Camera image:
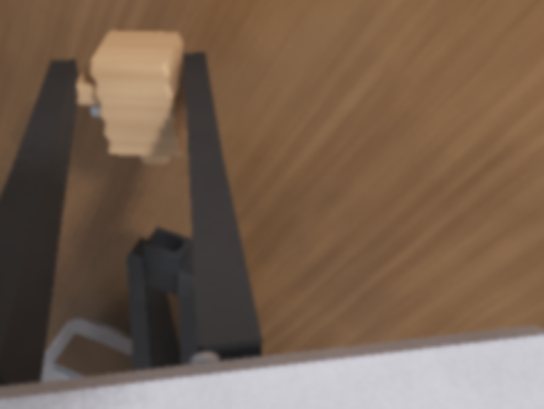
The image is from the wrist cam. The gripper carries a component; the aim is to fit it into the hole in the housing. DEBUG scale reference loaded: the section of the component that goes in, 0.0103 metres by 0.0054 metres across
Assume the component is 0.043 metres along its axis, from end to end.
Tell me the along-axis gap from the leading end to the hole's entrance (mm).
35.7 mm
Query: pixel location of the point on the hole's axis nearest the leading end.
x=159, y=169
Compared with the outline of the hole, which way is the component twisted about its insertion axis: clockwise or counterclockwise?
It's twisted counterclockwise.
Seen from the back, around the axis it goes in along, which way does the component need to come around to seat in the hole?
Clockwise
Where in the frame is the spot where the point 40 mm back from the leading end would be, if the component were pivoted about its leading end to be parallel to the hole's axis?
x=144, y=59
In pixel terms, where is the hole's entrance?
x=167, y=241
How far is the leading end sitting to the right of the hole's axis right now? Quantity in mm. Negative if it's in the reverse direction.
-0.8
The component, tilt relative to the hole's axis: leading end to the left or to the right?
right
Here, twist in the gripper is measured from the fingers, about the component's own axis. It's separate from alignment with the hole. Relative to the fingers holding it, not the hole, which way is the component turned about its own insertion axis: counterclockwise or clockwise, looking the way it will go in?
Clockwise
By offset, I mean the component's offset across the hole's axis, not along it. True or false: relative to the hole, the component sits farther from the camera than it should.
True
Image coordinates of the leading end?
x=156, y=158
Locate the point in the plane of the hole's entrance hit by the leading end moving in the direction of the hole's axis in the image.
x=164, y=230
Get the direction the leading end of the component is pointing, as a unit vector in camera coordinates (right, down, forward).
[0.03, 0.82, 0.58]
